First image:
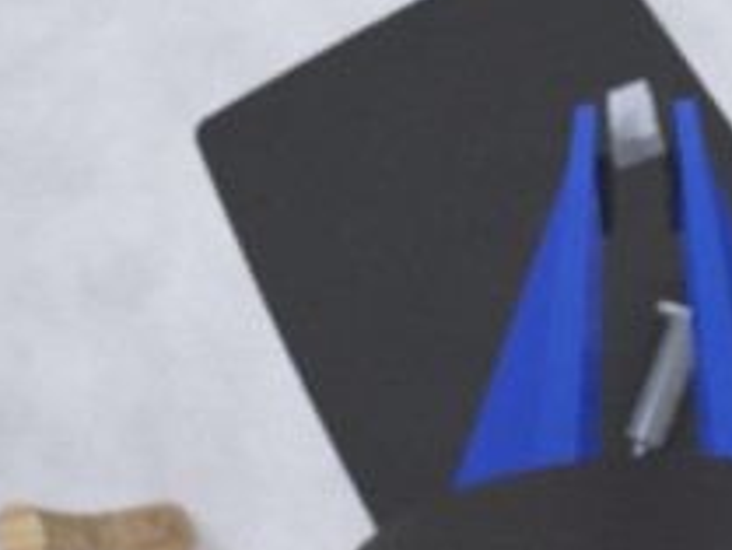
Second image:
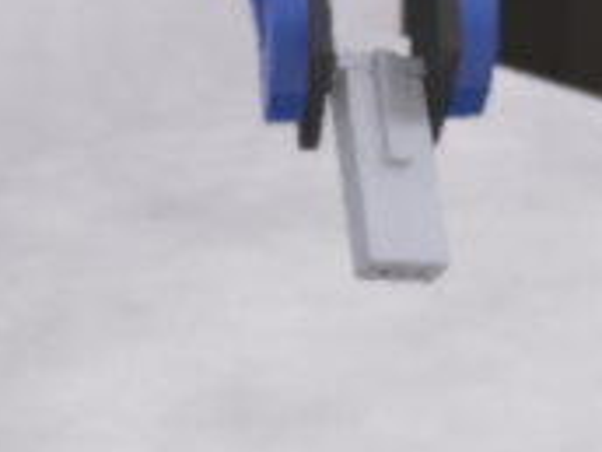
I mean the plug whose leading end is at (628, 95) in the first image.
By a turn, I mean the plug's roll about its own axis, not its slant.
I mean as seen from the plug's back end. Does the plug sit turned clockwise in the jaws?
no

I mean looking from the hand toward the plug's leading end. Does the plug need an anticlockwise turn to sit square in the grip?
no

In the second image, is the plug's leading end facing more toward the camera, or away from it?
toward

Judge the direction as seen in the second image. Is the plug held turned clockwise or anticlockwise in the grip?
clockwise
